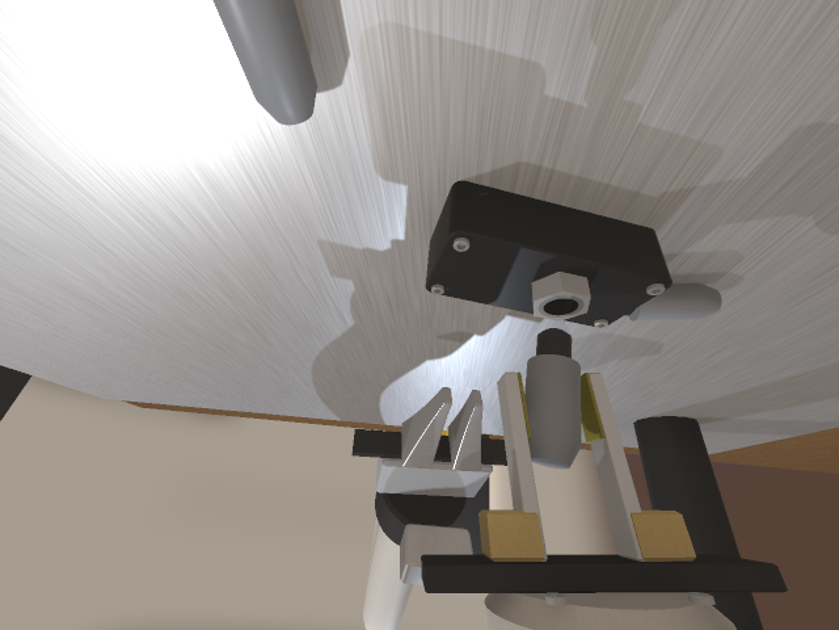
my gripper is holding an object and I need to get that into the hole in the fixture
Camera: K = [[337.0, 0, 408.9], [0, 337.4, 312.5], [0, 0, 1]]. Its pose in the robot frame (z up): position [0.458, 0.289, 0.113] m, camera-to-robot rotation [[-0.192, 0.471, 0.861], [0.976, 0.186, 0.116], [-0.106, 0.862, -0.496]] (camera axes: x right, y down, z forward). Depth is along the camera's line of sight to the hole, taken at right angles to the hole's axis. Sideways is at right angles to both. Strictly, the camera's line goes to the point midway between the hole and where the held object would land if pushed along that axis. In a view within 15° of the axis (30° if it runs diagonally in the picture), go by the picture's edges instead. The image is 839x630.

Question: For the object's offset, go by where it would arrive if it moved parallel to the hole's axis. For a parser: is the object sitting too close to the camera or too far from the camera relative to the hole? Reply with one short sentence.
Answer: It is too far from the camera.
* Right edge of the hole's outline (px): (578, 305)
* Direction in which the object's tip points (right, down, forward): [0.25, -0.83, 0.50]
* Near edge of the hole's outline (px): (559, 298)
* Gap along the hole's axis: 10 mm
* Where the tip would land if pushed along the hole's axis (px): (551, 311)
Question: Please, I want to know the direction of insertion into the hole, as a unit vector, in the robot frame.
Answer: [0.00, 0.00, -1.00]
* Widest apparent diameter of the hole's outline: 35 px
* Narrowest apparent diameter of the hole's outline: 17 px
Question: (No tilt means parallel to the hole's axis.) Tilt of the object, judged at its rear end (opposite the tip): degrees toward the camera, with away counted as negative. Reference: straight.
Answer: 4°
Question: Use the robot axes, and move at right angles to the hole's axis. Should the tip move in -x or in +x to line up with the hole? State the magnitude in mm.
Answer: 4 mm -x
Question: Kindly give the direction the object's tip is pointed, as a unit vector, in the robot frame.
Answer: [-0.01, 0.14, -0.99]
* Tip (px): (554, 333)
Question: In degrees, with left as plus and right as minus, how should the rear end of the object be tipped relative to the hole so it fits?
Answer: -7°
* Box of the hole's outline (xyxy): [543, 298, 578, 315]
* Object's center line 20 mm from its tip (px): (552, 380)
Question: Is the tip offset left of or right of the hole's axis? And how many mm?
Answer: 4 mm left
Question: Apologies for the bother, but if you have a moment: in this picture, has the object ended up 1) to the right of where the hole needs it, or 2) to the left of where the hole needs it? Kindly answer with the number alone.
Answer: 2
